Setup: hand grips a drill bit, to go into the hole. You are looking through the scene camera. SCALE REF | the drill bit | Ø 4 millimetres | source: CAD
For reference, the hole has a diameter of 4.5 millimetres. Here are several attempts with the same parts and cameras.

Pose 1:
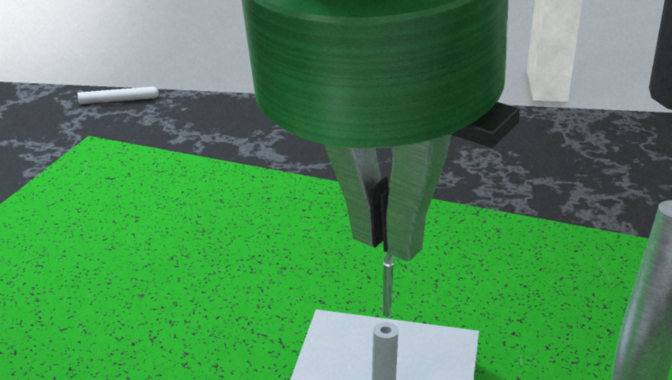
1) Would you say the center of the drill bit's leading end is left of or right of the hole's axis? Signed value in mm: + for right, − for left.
0.0
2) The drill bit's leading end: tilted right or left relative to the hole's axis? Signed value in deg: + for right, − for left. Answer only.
0.0
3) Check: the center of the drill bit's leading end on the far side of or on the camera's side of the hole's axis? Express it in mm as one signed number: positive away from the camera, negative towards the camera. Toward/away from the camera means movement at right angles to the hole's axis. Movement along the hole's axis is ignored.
0.0
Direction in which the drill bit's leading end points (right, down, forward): [0.00, 0.86, 0.51]

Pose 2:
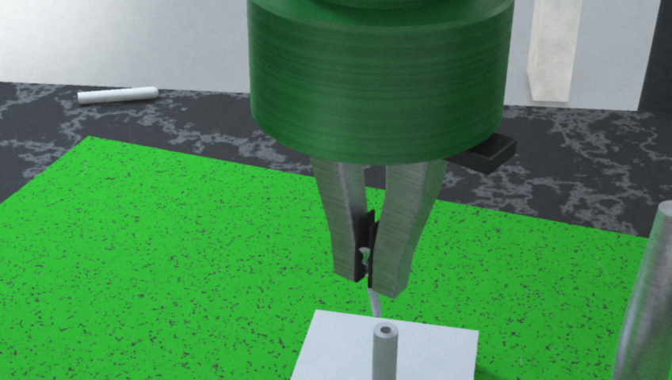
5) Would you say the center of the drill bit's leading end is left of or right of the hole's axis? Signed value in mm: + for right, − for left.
-3.7
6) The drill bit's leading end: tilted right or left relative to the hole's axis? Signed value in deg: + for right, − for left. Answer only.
5.2
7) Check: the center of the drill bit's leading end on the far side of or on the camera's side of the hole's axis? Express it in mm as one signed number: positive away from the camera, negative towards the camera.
3.9
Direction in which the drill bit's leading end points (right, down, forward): [0.12, 0.51, 0.85]

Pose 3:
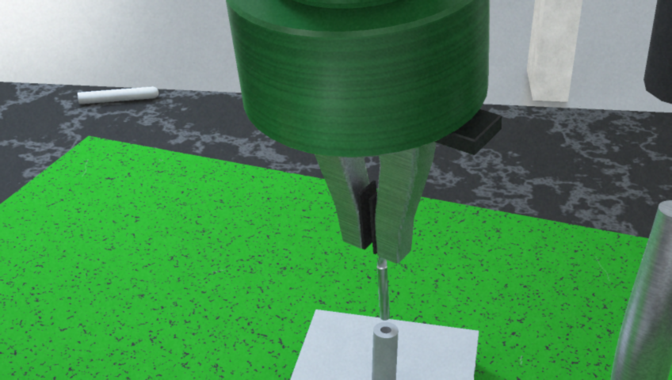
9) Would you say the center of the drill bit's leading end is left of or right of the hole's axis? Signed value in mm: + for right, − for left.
-0.5
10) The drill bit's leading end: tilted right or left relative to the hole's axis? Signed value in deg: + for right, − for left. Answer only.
4.6
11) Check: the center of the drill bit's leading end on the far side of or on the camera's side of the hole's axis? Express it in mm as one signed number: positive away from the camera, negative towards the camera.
2.8
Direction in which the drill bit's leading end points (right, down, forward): [0.07, 0.89, 0.45]

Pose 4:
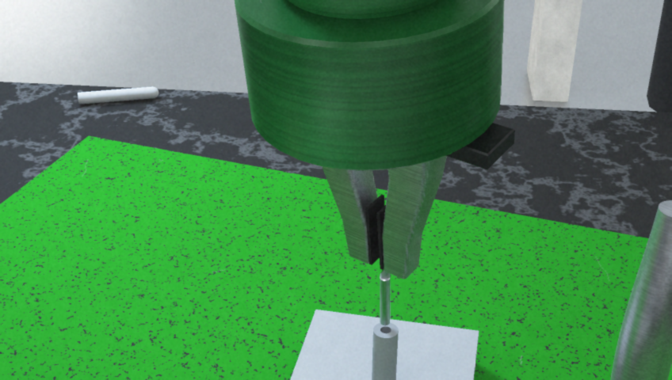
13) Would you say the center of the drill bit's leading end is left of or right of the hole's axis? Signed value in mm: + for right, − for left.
-0.4
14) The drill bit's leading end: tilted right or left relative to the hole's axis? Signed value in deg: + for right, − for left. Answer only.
1.7
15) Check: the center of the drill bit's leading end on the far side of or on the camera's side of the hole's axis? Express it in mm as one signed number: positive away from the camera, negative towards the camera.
1.5
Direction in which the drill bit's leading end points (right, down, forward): [0.03, 0.80, 0.60]

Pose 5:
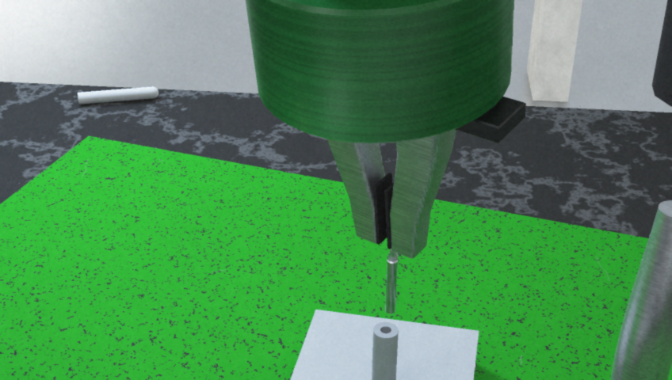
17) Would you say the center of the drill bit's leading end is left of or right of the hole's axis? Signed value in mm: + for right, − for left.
1.4
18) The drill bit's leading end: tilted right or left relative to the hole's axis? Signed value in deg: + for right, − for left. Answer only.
0.0
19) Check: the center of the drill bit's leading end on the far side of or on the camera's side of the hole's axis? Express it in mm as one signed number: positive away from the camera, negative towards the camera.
-2.2
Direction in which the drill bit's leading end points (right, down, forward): [0.00, 0.86, 0.51]

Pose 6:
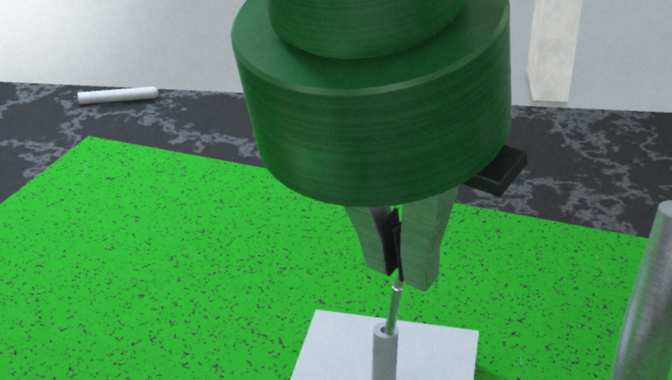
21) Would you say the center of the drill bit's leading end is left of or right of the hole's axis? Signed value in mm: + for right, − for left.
1.4
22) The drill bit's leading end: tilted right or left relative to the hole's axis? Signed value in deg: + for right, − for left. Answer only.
-5.8
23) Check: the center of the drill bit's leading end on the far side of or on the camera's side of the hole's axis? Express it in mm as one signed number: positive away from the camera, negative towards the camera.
-2.1
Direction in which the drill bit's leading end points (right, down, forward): [-0.10, 0.80, 0.59]

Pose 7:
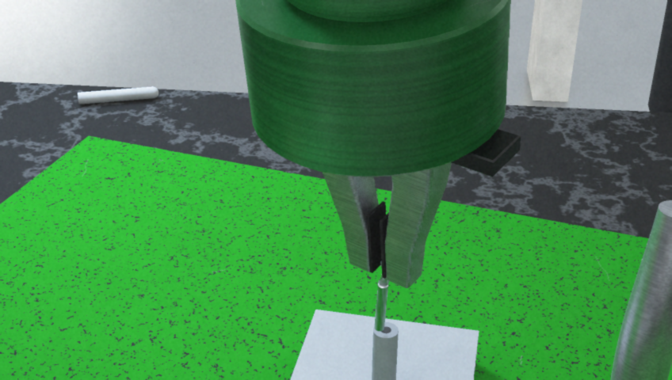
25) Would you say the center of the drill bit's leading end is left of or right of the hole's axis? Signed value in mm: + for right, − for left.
-2.6
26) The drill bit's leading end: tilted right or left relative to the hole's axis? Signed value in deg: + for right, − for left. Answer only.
-2.1
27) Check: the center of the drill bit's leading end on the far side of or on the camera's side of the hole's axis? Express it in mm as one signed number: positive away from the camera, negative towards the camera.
-3.1
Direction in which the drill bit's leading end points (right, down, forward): [-0.03, 0.78, 0.63]

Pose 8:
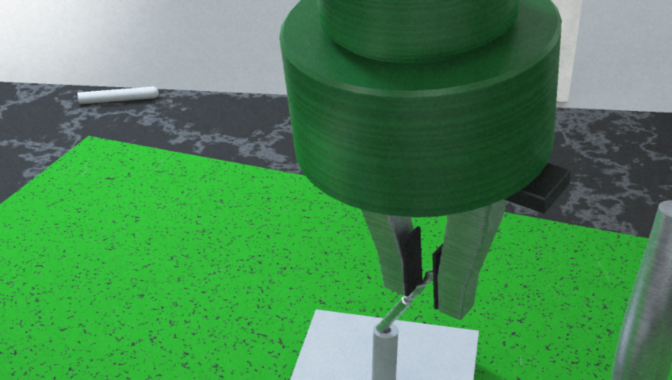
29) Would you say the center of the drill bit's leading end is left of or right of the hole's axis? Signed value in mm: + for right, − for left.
-2.2
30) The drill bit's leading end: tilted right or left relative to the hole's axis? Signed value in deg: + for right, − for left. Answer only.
-23.4
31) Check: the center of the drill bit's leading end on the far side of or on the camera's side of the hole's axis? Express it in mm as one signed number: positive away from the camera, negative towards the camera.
-0.8
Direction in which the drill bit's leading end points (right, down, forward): [-0.38, 0.56, 0.74]
